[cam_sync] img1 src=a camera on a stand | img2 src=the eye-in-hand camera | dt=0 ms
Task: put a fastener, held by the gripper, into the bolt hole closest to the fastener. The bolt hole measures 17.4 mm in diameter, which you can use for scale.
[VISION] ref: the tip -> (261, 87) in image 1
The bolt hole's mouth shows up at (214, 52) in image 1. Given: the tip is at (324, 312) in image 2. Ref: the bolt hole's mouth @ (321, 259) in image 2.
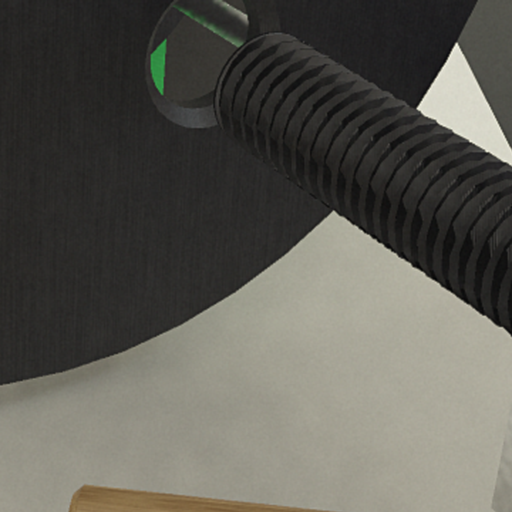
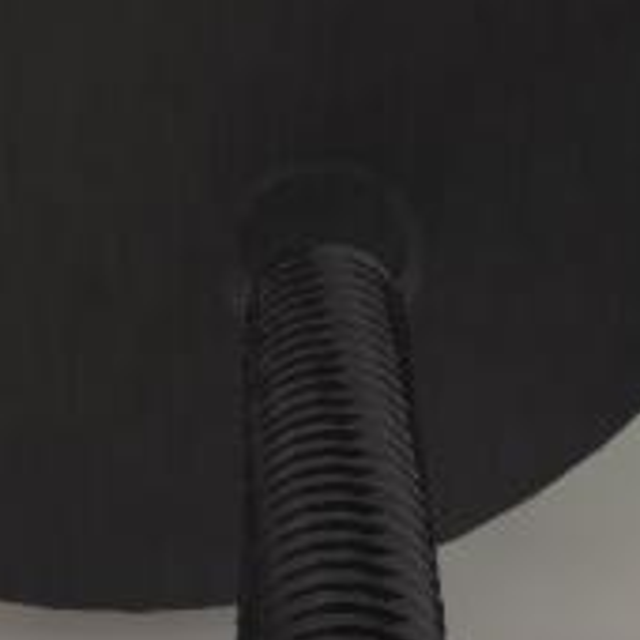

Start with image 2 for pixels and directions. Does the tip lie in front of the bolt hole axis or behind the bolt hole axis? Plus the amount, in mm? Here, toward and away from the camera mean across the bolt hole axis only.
0.6 mm behind
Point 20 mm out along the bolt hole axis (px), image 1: (303, 109)
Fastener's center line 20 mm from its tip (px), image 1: (355, 148)
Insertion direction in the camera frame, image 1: [-0.60, -0.47, 0.65]
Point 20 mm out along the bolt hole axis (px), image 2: (326, 349)
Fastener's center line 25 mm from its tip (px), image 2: (330, 439)
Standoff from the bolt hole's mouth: 11.0 mm
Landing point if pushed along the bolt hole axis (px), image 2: (321, 264)
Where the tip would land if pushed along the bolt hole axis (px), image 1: (214, 56)

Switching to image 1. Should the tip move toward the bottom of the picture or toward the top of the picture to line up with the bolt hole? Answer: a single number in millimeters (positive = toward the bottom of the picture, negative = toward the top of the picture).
-0.5
